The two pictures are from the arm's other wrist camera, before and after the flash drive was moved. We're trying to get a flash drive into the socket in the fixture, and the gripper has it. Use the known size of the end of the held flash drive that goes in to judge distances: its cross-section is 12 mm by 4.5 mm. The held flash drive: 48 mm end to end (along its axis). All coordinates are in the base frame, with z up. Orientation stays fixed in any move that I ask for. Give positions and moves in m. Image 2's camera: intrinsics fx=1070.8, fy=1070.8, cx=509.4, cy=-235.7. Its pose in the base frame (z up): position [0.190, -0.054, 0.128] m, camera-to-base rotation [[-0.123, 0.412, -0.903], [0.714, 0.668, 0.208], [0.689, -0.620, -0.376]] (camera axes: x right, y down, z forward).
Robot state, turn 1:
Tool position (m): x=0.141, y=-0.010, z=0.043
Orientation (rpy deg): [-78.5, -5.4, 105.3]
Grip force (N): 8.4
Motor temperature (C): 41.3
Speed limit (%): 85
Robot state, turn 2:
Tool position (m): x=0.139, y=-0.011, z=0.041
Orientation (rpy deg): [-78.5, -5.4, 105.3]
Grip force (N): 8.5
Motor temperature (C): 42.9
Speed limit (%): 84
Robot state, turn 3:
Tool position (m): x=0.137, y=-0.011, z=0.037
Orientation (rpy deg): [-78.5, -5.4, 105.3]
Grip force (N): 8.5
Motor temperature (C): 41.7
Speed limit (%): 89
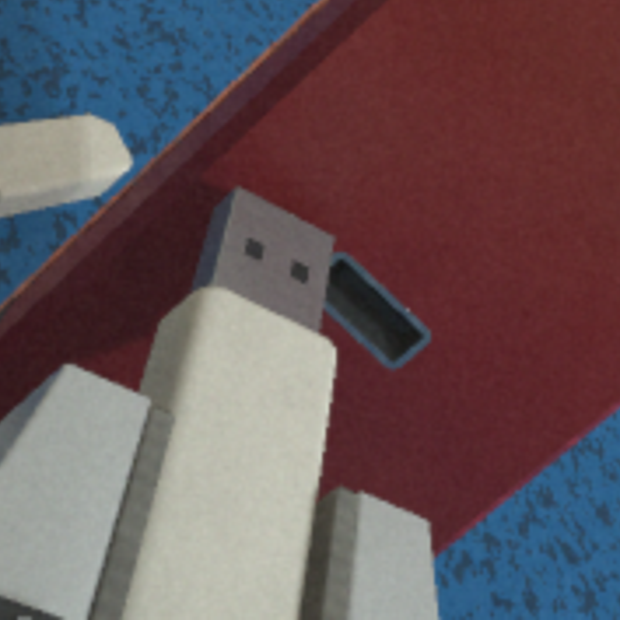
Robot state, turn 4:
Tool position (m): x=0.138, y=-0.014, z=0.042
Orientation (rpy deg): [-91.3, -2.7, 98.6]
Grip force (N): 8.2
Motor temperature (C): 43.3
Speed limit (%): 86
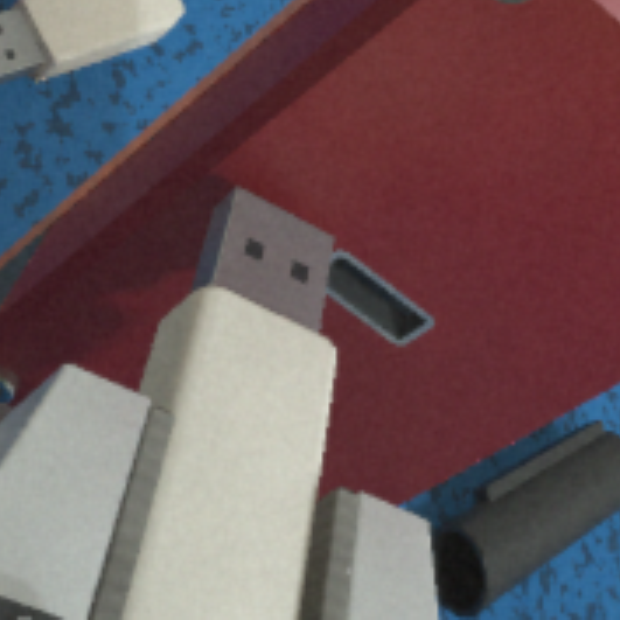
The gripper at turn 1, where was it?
x=0.141, y=-0.010, z=0.043

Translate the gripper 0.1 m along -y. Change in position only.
x=0.000, y=-0.100, z=0.000
